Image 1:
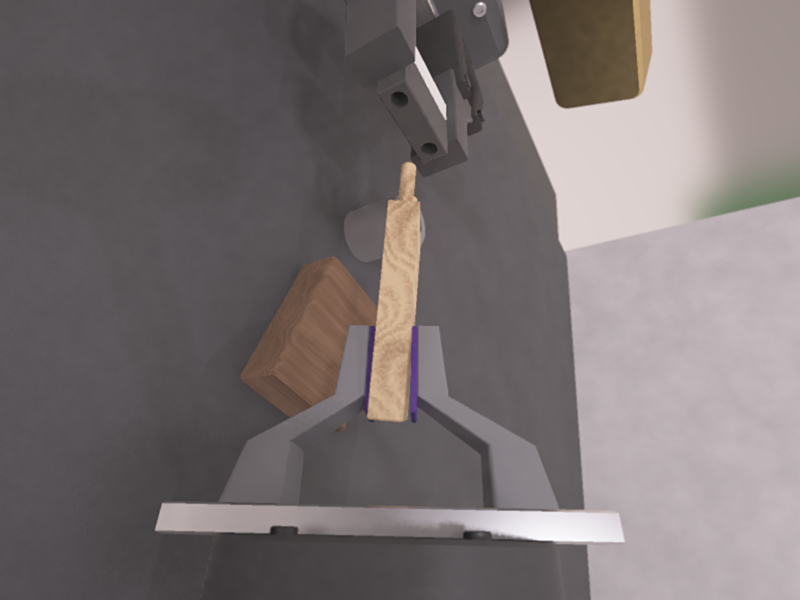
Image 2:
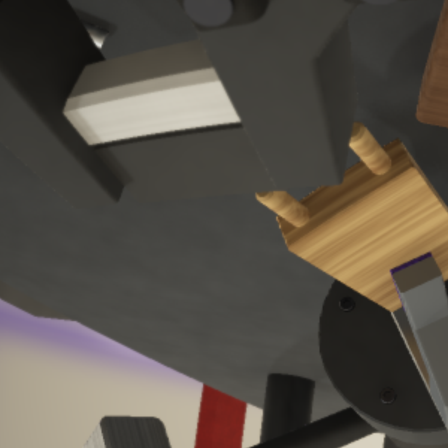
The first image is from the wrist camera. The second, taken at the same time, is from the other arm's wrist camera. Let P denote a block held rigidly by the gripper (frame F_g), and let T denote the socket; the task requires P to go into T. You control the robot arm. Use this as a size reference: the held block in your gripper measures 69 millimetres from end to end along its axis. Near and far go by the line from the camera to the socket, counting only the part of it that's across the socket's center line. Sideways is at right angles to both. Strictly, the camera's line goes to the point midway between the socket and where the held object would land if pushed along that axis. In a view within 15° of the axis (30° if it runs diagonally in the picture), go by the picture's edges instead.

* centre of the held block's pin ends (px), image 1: (409, 182)
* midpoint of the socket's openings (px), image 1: (414, 126)
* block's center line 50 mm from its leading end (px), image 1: (395, 348)
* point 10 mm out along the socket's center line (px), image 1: (414, 151)
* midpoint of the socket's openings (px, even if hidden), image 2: (216, 175)
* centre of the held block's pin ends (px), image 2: (306, 159)
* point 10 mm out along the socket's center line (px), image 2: (240, 210)
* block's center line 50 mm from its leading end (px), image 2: (406, 252)
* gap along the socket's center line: 7 mm
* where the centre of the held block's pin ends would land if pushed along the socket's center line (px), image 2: (294, 130)
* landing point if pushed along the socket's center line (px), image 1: (410, 164)
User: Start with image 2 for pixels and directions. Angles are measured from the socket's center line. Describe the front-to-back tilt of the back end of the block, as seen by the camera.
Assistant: Leaning away from the camera
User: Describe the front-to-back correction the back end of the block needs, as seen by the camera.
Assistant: Leaning toward the camera
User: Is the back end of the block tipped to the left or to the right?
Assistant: right
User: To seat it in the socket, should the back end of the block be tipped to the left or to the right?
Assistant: left
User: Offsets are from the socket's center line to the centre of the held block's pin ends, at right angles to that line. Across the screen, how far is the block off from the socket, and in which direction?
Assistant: 14 mm to the right
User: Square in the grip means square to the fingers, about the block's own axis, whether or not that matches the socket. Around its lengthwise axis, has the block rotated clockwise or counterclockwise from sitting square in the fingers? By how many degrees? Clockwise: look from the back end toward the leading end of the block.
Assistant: 0°
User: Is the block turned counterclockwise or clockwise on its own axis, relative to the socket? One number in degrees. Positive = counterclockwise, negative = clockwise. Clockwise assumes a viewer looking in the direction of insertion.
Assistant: -27
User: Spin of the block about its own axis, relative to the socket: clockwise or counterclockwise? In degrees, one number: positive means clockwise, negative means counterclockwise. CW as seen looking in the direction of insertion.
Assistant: +27
